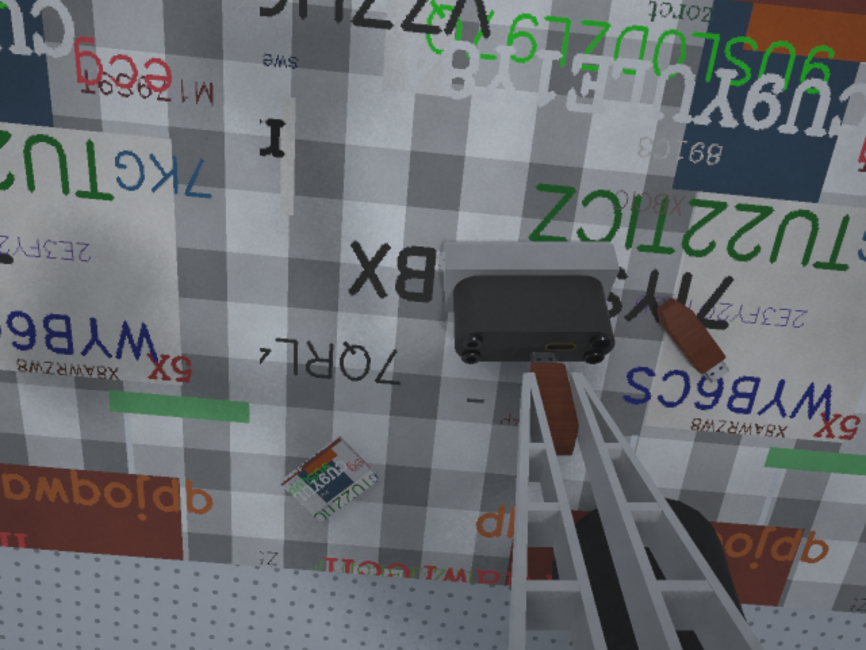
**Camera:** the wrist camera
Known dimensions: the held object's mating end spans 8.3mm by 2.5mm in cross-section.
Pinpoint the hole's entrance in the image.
(560, 346)
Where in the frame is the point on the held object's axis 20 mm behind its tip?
(552, 404)
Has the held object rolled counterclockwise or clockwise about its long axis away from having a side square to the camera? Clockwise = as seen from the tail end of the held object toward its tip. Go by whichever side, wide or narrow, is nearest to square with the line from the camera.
Clockwise
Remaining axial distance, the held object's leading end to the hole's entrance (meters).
0.003 m
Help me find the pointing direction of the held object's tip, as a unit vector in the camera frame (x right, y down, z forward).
[0.00, -0.69, 0.72]
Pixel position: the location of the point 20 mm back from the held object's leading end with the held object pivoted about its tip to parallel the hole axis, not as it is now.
(550, 411)
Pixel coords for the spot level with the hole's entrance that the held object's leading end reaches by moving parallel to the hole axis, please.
(541, 346)
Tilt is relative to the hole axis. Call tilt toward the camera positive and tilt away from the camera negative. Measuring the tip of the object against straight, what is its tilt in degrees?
-11°
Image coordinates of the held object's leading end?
(542, 354)
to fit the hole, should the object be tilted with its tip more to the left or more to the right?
right
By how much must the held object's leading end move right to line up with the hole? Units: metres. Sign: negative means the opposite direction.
0.006
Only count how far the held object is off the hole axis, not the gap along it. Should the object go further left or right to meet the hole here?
right
